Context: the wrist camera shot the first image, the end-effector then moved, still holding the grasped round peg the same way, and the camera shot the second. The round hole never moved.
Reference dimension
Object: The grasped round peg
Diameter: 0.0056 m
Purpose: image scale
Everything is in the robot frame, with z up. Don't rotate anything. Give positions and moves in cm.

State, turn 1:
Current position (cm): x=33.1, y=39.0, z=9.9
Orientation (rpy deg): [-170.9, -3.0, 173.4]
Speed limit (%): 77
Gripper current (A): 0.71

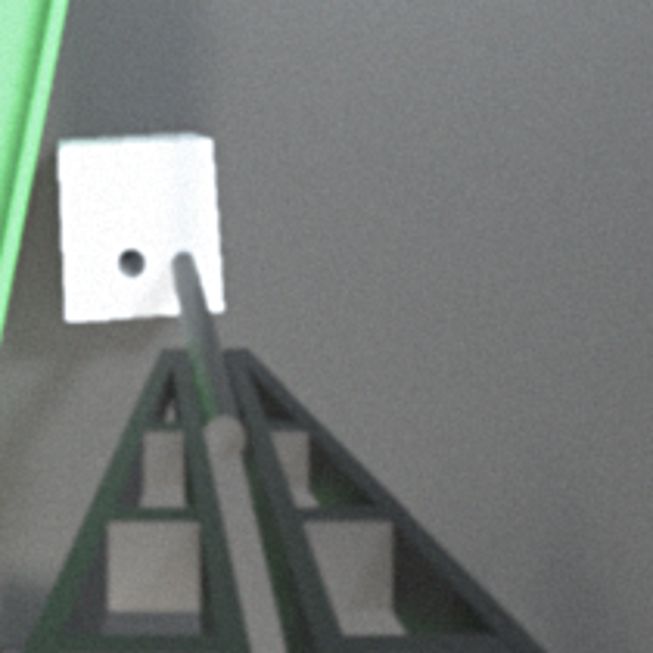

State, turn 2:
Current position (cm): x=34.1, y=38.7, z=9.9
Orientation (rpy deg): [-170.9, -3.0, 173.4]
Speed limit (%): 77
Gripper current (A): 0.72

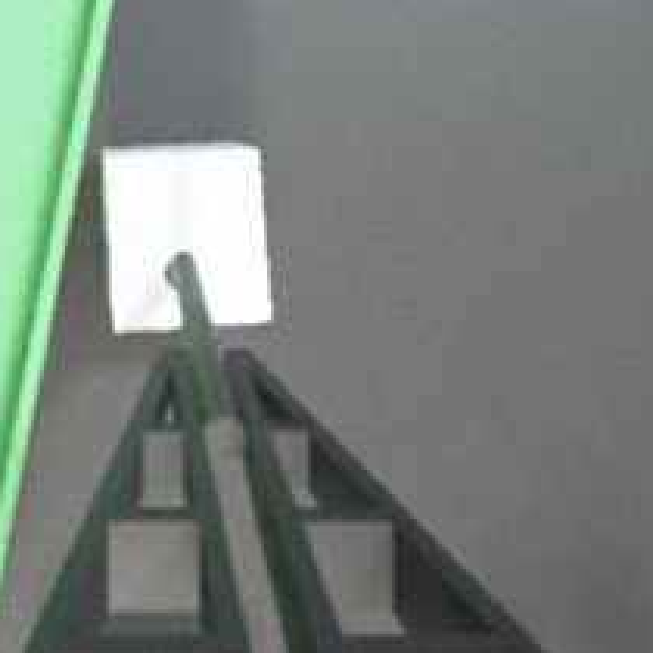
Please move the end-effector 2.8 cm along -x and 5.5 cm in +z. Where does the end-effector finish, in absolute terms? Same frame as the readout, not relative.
x=31.3, y=38.7, z=15.4
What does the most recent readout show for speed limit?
77%
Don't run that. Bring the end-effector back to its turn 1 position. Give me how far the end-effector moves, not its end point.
x=-1.0, y=0.3, z=0.0
